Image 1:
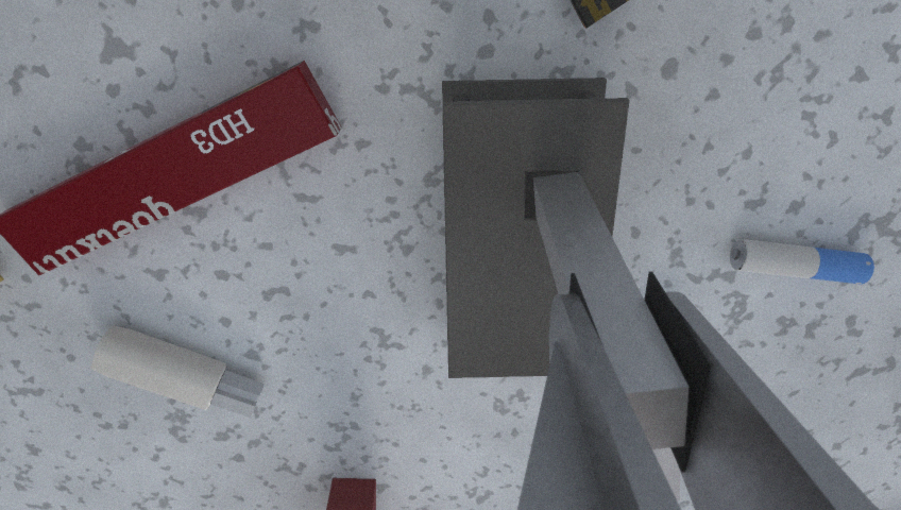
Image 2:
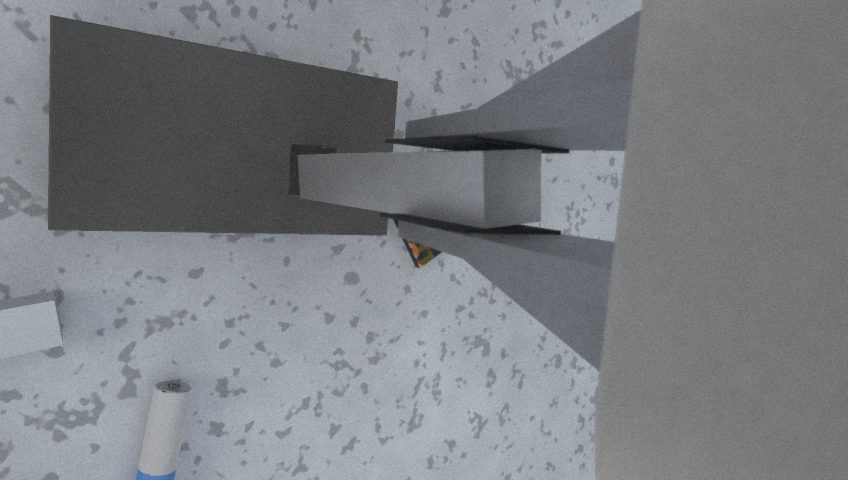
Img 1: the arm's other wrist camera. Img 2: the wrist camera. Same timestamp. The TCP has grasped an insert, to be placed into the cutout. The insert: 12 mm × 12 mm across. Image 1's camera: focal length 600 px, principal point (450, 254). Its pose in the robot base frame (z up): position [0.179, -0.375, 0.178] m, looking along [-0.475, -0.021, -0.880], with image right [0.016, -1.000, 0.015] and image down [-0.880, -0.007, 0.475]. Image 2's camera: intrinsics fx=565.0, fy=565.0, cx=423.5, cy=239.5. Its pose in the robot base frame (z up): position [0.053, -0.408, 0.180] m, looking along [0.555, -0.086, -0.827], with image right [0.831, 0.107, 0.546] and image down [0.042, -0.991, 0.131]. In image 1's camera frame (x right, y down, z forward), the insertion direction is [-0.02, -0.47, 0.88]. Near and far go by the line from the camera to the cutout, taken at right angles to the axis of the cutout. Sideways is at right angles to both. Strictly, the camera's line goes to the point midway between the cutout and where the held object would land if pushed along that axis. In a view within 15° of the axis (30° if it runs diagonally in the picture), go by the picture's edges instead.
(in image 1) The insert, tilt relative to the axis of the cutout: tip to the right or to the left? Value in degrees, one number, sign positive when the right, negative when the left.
+1
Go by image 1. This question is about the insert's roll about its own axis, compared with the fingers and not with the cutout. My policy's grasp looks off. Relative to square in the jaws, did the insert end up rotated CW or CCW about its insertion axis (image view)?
CCW
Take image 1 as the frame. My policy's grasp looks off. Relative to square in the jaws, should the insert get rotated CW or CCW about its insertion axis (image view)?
CW
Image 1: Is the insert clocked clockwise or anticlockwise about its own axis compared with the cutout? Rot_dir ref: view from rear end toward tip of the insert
Anticlockwise
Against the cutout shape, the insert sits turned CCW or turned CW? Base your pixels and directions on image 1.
CCW
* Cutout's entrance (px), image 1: (550, 195)
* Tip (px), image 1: (557, 195)
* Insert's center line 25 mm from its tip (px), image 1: (574, 239)
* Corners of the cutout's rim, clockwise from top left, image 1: (526, 172), (577, 171), (573, 218), (524, 219)
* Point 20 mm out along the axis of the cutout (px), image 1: (564, 227)
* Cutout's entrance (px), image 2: (314, 170)
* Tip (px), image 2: (319, 175)
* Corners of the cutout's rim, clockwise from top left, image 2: (292, 143), (337, 148), (334, 195), (289, 193)
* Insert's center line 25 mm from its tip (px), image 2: (357, 177)
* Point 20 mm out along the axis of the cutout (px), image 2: (344, 172)
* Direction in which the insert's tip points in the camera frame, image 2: [-0.53, -0.12, 0.84]
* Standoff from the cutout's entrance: 2 mm
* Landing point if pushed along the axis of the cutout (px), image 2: (316, 175)
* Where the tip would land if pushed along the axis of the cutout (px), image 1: (555, 192)
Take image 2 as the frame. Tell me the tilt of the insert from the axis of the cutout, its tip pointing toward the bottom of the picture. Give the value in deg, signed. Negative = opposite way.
+1
